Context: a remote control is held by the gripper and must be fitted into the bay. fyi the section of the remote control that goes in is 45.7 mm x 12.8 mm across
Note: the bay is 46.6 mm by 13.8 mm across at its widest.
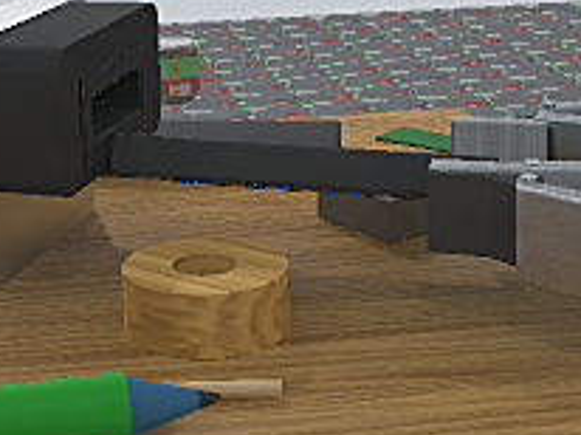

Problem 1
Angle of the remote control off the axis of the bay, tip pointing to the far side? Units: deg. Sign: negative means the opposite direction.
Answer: -1

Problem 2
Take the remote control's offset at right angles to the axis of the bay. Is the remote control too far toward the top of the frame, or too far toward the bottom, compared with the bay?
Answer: Too far toward the bottom

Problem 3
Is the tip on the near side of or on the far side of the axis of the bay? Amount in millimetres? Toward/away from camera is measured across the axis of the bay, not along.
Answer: Hard to tell from this view: probably between 2.0 mm to the far side and 14.0 mm to the far side. I'd look again from closer, or from another side.

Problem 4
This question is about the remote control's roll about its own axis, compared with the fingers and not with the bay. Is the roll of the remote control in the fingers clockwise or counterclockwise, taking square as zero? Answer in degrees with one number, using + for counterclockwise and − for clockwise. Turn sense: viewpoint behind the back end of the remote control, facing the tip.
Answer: -19

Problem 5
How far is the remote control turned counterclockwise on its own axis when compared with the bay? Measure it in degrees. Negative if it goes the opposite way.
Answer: -19
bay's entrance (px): (119, 103)
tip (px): (130, 156)
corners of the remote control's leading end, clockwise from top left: (110, 137), (150, 145), (147, 175), (108, 168)
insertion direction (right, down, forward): [-0.95, -0.03, 0.30]
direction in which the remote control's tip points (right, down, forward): [-0.96, -0.04, 0.28]
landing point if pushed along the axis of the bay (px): (122, 156)
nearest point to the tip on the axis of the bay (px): (127, 103)
